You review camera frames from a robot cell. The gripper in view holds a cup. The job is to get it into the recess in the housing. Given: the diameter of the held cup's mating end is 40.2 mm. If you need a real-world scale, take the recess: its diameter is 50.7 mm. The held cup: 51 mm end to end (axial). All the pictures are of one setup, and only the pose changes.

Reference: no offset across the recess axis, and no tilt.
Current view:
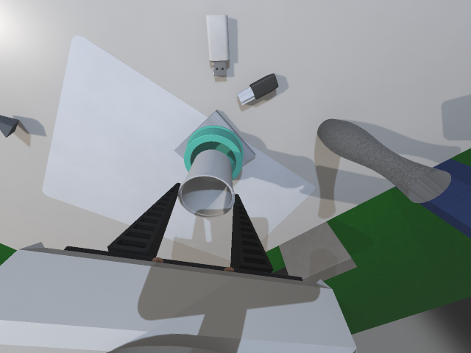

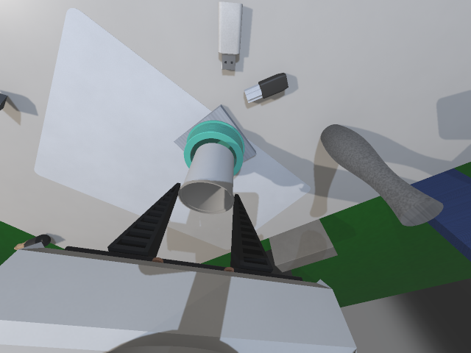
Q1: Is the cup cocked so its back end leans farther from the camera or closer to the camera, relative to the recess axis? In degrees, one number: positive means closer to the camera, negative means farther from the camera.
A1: -8.1
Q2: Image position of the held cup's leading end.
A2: [214, 158]
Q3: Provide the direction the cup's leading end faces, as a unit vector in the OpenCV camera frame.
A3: [0.07, -0.75, 0.66]
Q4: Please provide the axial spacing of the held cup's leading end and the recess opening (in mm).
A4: 8.6 mm

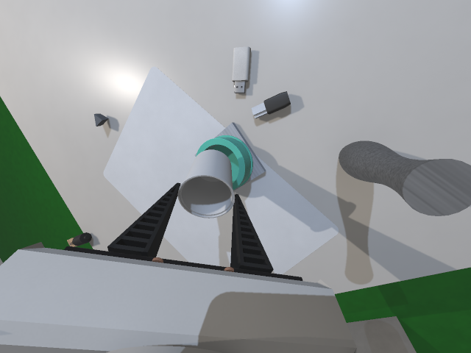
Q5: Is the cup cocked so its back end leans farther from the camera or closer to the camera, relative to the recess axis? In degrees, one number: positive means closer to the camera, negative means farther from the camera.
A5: 12.7
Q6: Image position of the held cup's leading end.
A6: [212, 166]
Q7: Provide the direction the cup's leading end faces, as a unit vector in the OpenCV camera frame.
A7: [0.00, -0.57, 0.82]
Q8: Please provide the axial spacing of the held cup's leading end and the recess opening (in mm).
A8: 16.4 mm

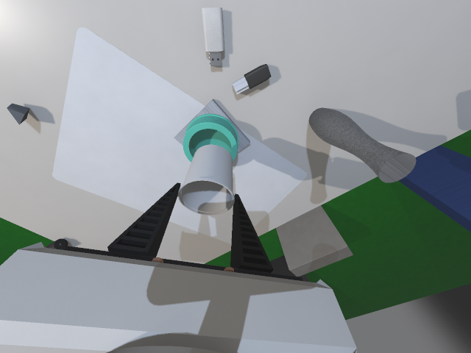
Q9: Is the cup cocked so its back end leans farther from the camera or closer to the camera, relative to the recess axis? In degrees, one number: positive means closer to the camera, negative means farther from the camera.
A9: -7.3
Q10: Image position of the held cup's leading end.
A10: [213, 160]
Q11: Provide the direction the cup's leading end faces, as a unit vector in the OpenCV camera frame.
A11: [0.03, -0.70, 0.71]
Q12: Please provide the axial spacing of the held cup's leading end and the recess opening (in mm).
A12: 31.1 mm

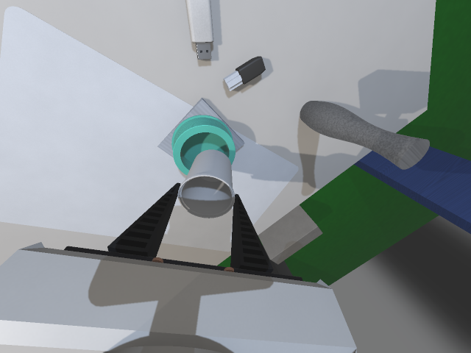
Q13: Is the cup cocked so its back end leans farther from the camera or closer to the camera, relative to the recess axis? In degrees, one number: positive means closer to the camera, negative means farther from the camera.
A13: 4.9
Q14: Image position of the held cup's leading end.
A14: [212, 166]
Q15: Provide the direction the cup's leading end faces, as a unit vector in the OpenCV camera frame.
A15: [0.00, -0.57, 0.82]
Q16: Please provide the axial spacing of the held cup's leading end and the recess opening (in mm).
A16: 5.3 mm

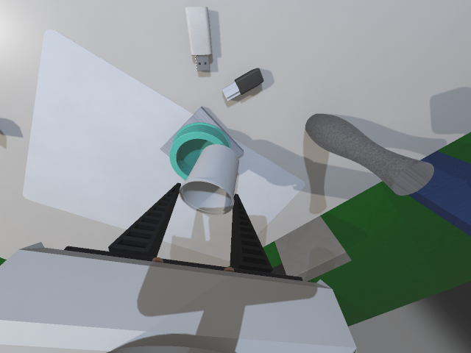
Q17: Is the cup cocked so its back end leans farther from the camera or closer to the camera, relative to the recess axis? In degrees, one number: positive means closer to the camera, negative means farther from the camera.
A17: -13.4
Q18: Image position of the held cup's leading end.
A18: [219, 160]
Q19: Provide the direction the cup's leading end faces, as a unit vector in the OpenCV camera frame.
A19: [0.17, -0.71, 0.68]
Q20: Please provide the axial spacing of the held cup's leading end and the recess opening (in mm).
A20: 7.5 mm

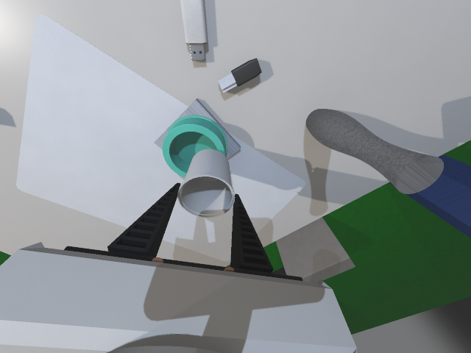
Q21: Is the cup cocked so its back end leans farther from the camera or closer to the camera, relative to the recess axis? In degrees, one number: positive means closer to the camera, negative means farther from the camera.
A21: 0.0
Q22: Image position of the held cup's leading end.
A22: [210, 166]
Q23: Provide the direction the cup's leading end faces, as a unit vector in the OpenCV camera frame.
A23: [-0.05, -0.58, 0.81]
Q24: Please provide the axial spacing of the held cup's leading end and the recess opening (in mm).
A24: 2.4 mm

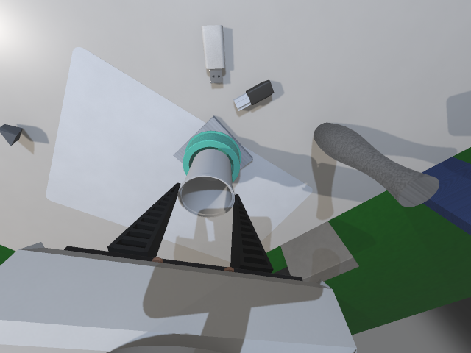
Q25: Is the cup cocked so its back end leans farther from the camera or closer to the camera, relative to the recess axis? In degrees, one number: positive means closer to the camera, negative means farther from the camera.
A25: -0.9
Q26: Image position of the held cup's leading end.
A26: [212, 166]
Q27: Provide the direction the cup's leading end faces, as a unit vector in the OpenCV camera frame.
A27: [-0.01, -0.58, 0.81]
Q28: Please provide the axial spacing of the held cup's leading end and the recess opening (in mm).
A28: 9.5 mm
